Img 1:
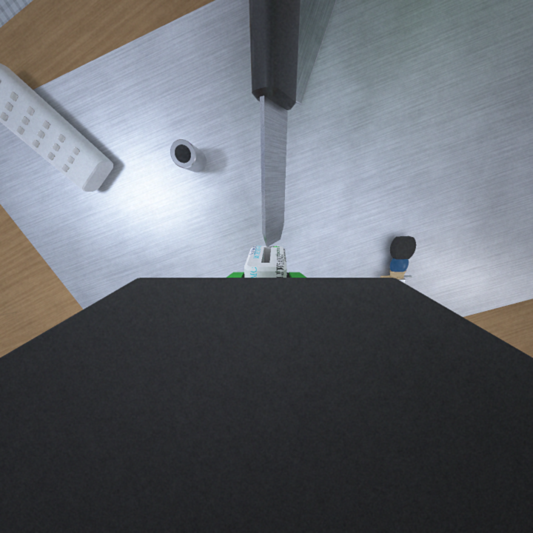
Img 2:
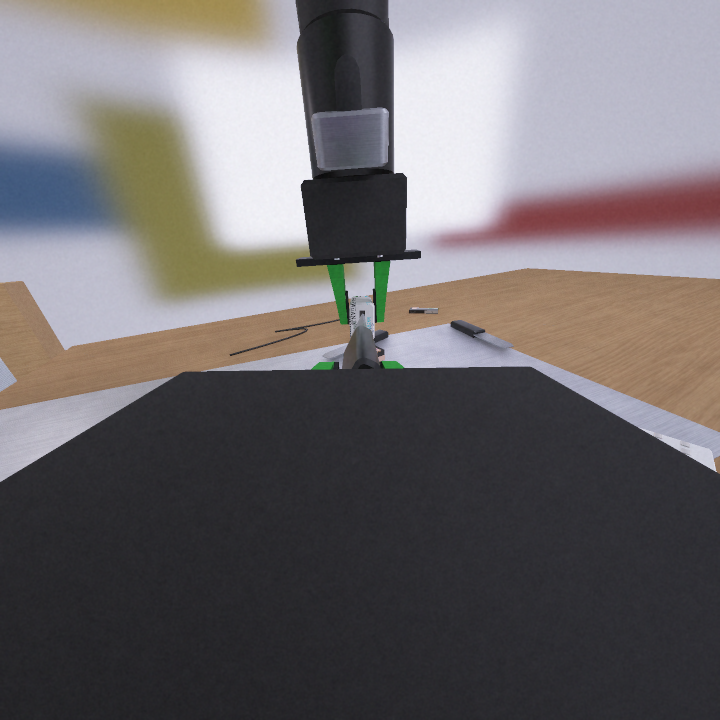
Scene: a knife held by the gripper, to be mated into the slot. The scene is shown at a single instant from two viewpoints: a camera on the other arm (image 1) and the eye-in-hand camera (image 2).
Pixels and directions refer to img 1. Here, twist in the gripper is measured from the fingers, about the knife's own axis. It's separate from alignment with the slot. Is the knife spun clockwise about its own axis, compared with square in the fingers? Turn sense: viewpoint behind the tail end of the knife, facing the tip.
Yes
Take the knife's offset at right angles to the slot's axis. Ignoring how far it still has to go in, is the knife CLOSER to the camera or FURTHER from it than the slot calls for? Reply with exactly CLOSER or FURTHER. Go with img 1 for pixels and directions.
CLOSER
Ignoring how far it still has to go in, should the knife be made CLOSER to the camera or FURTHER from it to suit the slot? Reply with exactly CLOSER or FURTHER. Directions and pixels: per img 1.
FURTHER
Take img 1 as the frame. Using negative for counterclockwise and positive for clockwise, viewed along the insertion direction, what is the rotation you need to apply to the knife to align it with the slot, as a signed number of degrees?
-27°
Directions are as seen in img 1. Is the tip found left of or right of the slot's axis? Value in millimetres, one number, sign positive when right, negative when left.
+4.1
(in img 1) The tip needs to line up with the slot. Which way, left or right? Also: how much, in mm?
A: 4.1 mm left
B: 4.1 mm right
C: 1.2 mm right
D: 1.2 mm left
A
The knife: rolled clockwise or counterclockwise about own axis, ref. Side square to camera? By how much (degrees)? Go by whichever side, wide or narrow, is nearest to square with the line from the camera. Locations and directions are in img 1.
Clockwise, 28°
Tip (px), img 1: (273, 242)
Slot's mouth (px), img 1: (266, 254)
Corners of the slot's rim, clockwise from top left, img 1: (264, 247), (271, 247), (269, 262), (261, 262)
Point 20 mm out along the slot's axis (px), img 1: (266, 220)
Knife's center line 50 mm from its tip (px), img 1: (274, 136)
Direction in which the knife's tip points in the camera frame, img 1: [0.01, 0.90, 0.43]
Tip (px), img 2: (357, 323)
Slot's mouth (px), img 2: (362, 324)
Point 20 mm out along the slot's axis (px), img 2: (362, 329)
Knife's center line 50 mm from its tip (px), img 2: (357, 338)
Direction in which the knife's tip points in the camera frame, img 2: [-0.01, -0.34, 0.94]
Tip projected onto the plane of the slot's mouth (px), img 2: (357, 321)
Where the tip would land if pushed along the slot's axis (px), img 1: (273, 255)
